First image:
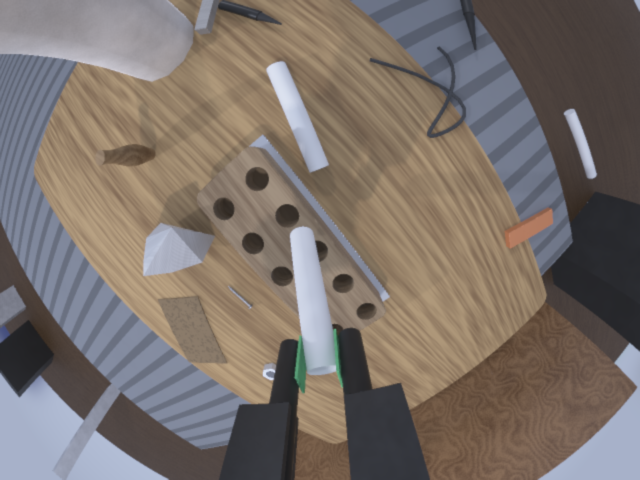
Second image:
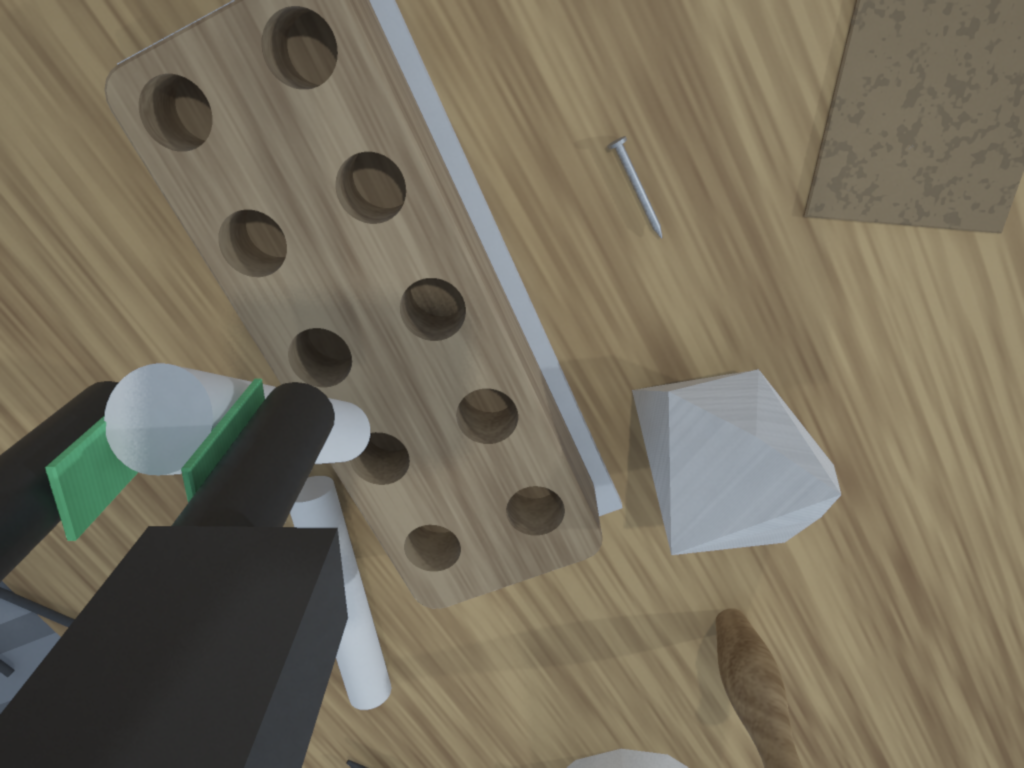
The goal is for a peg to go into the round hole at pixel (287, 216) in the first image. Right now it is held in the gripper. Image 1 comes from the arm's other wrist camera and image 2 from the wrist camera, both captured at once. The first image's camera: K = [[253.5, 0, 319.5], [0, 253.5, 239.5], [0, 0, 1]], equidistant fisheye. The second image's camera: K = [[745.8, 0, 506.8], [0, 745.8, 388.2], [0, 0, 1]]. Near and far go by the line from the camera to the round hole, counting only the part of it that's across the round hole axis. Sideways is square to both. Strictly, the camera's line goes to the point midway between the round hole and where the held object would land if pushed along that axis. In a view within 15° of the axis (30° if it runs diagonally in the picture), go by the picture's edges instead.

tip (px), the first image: (301, 235)
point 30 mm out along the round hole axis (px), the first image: (281, 226)
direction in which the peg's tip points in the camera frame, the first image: [-0.16, -0.71, 0.69]
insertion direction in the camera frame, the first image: [0.00, -0.31, 0.95]
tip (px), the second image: (340, 431)
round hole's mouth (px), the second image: (379, 458)
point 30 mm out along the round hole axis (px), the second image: (359, 515)
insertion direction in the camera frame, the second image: [0.02, -0.42, 0.91]
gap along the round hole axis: 10 mm
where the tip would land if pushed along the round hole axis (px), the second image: (348, 415)
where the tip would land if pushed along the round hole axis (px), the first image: (302, 231)
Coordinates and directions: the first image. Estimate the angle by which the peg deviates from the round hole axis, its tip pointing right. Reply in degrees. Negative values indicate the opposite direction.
-18
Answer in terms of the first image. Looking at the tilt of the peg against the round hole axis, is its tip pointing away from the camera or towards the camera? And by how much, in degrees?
23 degrees towards
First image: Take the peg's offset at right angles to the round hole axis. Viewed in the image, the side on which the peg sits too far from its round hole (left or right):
Right
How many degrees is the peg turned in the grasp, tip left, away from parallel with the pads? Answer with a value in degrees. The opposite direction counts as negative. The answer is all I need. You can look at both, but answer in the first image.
+2
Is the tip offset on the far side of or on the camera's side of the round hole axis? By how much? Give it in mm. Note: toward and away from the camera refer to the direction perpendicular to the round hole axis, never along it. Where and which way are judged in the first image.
7 mm to the far side
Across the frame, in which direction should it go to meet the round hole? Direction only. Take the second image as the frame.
right
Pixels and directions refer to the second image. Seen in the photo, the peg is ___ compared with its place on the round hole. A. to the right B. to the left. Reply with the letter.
B
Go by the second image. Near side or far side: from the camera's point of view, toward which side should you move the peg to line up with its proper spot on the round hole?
Far side
